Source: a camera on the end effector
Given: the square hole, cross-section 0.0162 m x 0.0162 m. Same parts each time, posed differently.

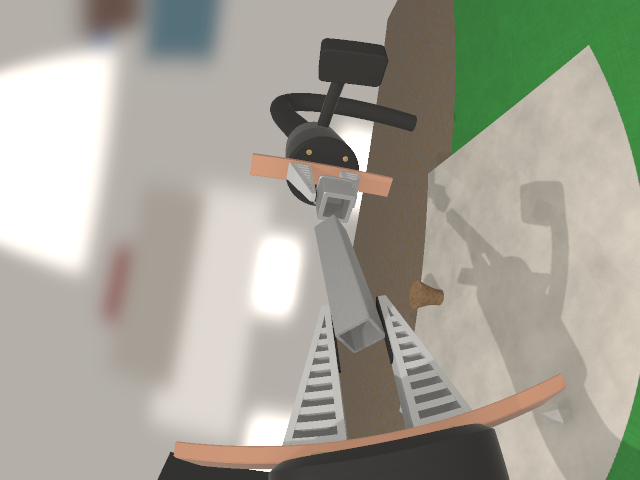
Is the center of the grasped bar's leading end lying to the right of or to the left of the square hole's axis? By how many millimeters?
6 mm left
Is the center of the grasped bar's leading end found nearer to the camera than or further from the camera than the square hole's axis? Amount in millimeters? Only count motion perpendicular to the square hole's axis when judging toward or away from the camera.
3 mm nearer
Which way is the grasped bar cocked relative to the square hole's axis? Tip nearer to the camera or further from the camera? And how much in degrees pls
8.8 degrees further
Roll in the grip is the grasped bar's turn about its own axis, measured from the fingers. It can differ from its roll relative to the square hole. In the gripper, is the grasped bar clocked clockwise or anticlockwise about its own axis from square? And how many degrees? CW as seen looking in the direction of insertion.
25.9 degrees anticlockwise
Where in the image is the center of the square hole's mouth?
(336, 208)
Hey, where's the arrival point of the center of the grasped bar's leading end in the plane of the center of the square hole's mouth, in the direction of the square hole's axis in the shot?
(326, 206)
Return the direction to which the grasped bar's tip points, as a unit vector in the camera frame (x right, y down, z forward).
[-0.11, -0.50, 0.86]

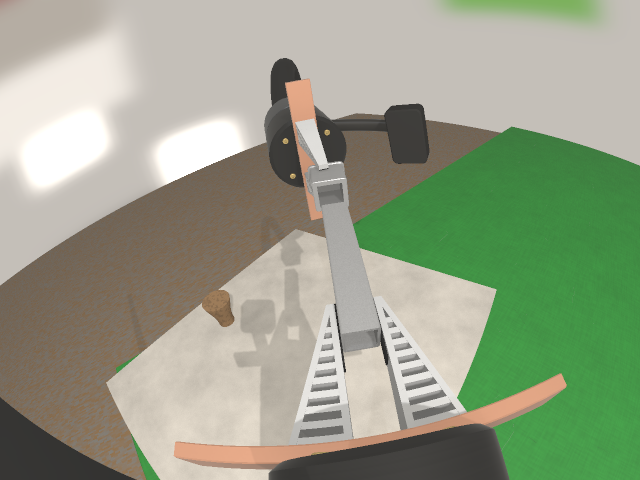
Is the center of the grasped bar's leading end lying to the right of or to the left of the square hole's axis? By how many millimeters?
0 mm
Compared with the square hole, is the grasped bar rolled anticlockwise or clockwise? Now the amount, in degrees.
0.0 degrees
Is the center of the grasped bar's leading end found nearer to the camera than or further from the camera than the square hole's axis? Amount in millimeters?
0 mm
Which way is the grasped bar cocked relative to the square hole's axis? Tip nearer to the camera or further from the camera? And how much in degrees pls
0.0 degrees
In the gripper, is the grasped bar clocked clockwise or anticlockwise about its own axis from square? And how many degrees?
0.0 degrees
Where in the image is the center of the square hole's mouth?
(331, 195)
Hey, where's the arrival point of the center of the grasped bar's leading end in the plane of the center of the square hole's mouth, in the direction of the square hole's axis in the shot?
(331, 195)
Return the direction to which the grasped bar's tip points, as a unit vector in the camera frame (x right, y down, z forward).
[-0.08, -0.63, 0.77]

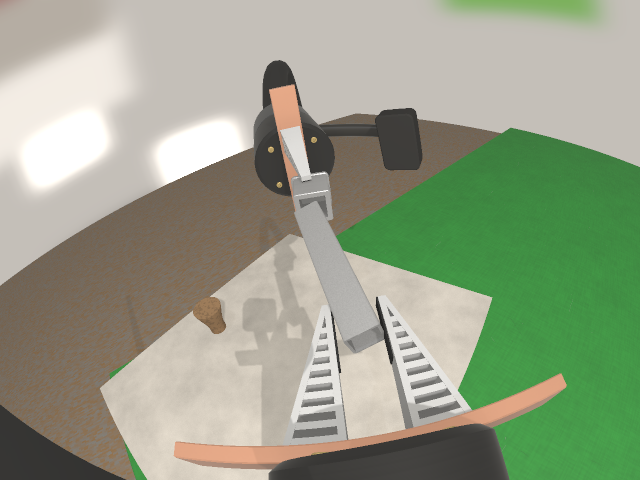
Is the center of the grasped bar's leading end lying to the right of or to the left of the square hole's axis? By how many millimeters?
3 mm left
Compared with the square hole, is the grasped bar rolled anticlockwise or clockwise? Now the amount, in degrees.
15.8 degrees anticlockwise
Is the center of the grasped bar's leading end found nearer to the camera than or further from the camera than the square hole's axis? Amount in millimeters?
4 mm nearer
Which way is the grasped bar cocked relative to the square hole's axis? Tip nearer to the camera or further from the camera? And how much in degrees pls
1.6 degrees nearer
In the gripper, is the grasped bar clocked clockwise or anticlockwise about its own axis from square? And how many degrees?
15.5 degrees anticlockwise
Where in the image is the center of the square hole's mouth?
(313, 208)
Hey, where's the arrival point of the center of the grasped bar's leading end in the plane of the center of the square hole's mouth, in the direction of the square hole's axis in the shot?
(309, 203)
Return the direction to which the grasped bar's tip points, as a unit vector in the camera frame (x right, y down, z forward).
[-0.28, -0.62, 0.73]
